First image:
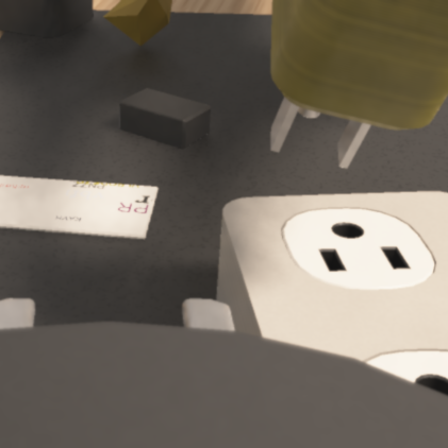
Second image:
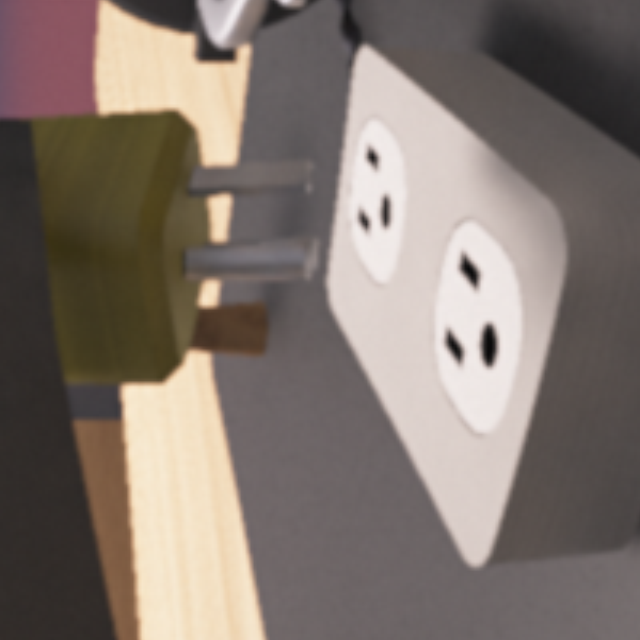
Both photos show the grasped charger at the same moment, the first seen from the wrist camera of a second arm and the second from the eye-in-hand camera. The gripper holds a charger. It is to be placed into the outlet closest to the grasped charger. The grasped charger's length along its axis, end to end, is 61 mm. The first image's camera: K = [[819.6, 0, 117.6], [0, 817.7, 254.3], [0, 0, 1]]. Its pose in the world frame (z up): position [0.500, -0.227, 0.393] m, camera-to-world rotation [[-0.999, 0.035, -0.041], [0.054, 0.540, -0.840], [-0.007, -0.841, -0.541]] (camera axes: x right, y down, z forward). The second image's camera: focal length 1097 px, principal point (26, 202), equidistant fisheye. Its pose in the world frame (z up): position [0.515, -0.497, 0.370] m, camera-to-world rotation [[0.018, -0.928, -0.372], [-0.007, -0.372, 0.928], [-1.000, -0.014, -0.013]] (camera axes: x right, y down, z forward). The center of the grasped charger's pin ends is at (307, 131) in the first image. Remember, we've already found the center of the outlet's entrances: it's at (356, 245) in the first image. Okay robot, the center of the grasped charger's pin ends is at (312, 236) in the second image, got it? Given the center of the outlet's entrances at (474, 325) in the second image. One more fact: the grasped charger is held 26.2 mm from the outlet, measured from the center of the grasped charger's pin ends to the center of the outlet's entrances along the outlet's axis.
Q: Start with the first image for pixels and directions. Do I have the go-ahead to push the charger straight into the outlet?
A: Not yet. Swing the charger's tail end 15.3° to the left and 13.5° further from the camera, pivoting on its leading end. Twist it 9.5° anticlockwise, as seen from its tail end. Shift the charger 12.3 mm to the right and 5.5 mm further from the camera. Then push it straight in.
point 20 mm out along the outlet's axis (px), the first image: (371, 156)
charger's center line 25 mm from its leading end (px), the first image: (362, 16)
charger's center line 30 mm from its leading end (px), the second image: (98, 242)
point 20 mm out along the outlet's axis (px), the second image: (344, 327)
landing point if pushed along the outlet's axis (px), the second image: (488, 237)
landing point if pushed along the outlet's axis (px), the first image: (292, 250)

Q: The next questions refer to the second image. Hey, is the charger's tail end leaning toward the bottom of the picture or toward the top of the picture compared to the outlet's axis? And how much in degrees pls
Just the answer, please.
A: down, 1.4°

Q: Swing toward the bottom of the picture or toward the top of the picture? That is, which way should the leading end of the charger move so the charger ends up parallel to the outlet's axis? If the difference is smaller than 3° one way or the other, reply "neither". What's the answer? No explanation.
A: neither
